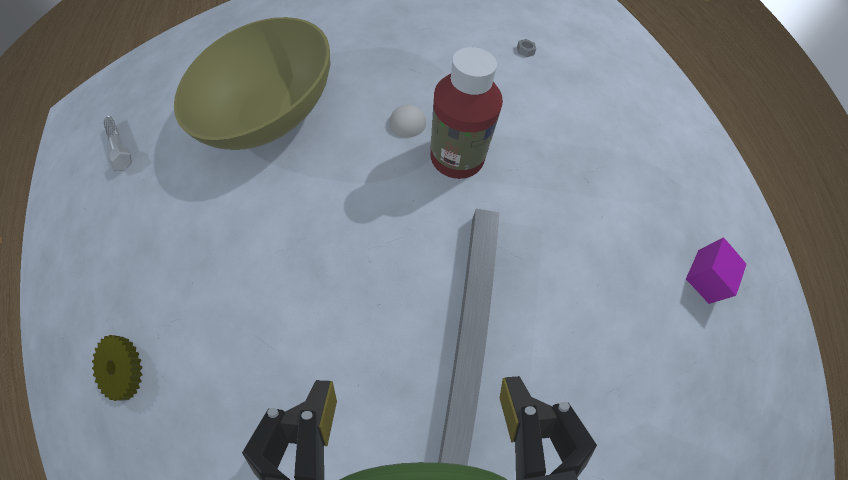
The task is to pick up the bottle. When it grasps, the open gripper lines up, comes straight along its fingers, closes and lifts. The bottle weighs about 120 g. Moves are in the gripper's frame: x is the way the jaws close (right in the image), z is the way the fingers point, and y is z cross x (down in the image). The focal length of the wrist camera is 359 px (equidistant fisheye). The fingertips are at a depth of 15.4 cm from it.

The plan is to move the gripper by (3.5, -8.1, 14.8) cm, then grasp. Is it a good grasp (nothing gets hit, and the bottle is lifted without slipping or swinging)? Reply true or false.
false
